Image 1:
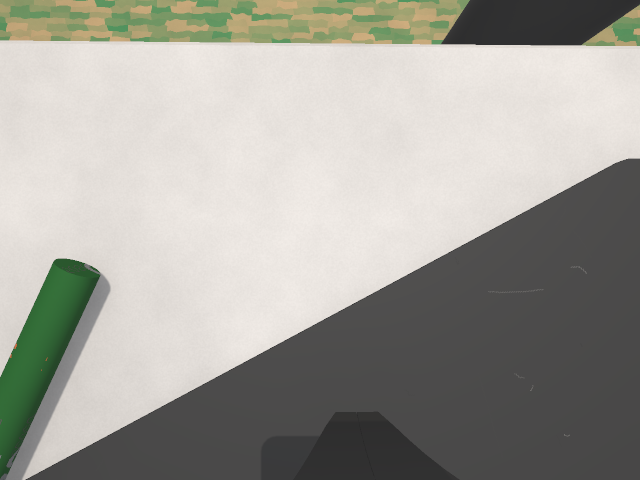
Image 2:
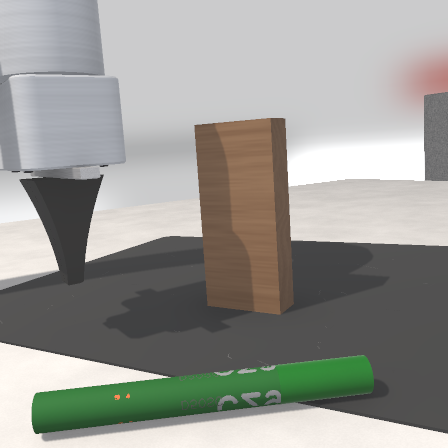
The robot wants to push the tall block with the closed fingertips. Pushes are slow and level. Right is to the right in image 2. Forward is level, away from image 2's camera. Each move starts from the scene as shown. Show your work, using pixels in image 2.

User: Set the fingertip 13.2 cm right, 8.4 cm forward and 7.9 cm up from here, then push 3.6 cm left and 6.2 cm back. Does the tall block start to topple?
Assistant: Center of mass: (244, 215)
Path: (267, 141) to (220, 144)
The push is 11.2 cm up, and the edge of the base is 1.2 cm past the center of mass.
Tipping takes table friction over about 0.1, and most tables have more.
Answer: Yes.

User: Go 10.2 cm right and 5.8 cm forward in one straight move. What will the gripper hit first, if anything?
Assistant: Path of the gripper's tip: (72, 282) to (235, 252)
Height above the table: 3.3 cm to 3.3 cm
After 6.1 cm, the body of the gripper hits the tall block at (197, 154).
Answer: The tall block
